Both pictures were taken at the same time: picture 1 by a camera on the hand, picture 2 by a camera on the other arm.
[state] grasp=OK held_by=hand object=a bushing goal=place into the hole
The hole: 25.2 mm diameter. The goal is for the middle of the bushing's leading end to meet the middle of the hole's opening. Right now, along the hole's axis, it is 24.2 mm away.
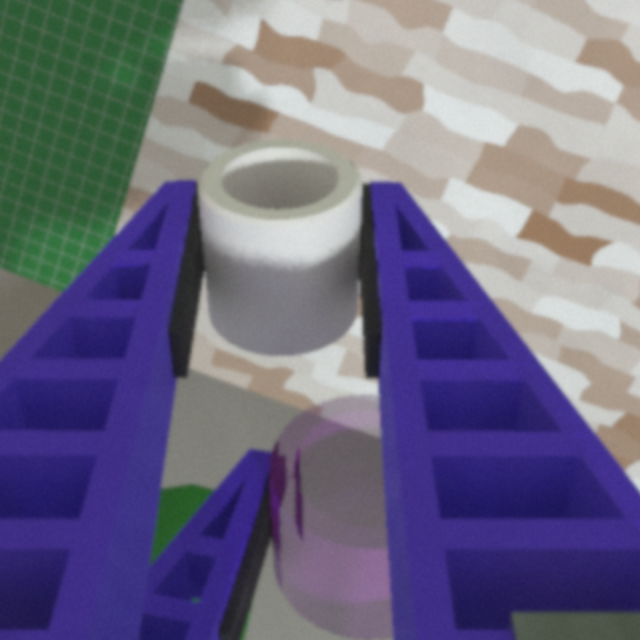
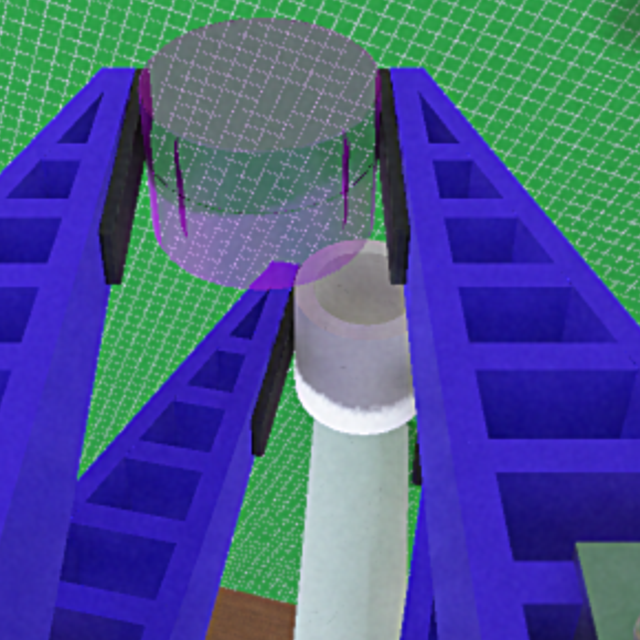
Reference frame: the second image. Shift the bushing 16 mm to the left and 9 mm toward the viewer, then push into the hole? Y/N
Yes. It's already straight, so go ahead.
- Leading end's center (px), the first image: [283, 306]
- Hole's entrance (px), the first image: [369, 465]
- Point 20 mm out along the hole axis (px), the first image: [374, 376]
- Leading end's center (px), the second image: [365, 287]
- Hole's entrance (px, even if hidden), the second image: [263, 211]
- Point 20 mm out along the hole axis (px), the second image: [266, 306]
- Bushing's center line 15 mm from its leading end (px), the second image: [362, 347]
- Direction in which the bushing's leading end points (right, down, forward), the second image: [-0.01, -0.81, -0.59]
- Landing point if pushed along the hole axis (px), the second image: [370, 175]
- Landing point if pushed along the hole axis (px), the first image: [285, 413]

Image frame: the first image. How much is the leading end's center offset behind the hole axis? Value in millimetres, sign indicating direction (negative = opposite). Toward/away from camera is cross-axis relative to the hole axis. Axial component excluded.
+12

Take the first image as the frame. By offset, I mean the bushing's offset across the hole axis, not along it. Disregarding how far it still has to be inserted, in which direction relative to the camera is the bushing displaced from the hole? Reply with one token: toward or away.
away
